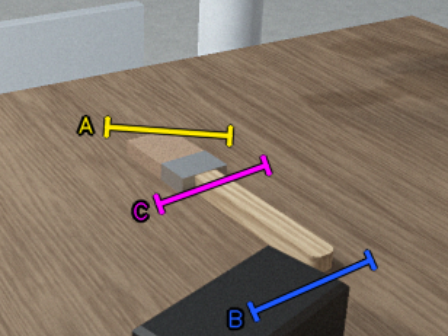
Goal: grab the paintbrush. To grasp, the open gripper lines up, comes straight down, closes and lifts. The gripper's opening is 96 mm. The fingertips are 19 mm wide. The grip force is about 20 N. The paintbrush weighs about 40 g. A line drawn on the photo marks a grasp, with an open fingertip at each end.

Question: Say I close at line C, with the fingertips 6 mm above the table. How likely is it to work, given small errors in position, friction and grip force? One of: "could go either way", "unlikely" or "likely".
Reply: likely
